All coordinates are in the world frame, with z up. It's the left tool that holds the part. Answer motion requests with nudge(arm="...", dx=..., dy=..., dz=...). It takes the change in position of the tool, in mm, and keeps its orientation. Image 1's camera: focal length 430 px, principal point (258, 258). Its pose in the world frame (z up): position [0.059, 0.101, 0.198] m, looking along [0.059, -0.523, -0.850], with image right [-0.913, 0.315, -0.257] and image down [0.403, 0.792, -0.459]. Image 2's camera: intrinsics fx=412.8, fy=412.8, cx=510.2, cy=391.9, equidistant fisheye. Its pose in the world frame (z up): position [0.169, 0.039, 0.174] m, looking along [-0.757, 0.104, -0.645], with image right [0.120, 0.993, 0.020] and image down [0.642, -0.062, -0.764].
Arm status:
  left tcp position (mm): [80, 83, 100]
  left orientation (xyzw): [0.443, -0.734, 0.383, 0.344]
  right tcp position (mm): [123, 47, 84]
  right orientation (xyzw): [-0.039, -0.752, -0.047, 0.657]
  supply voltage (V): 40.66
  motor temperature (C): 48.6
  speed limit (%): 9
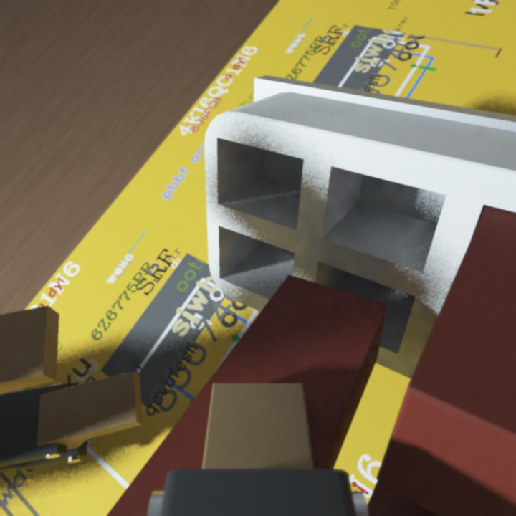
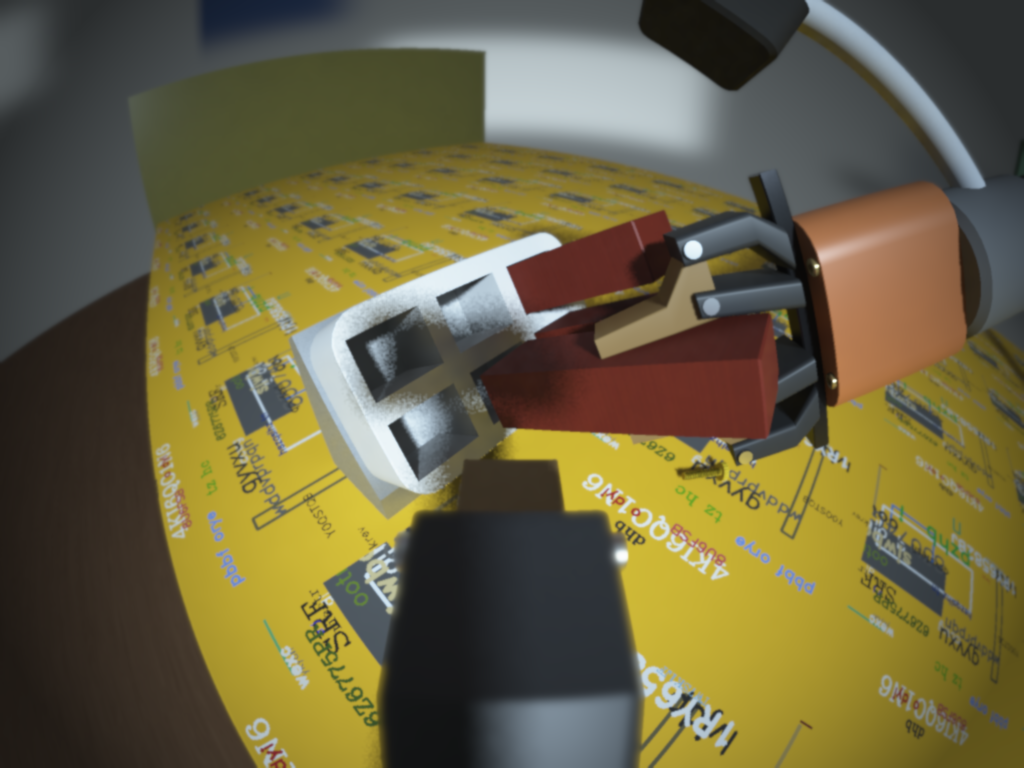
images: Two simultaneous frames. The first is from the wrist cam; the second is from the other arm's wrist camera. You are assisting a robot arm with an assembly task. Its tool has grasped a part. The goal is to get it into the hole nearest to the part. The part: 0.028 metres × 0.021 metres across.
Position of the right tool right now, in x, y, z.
[123, 47, 84]
